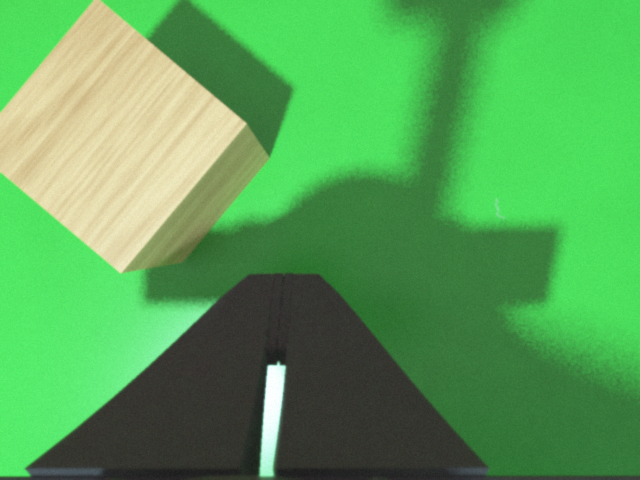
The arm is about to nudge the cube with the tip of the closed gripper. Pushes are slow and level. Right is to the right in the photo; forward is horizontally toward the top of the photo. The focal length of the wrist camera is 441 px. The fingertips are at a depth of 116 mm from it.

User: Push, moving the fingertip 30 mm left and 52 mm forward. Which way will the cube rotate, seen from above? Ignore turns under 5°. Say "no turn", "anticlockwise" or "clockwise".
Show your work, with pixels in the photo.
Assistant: The push goes from (284, 280) to (168, 80).
In the photo, it goes mostly up.
The center of mass is at (147, 154). Projected to the push's height, it's at (121, 141).
The push's line passes right of the center of mass.
Pushing up, right of the center of mass, turns it counterclockwise.
Answer: anticlockwise
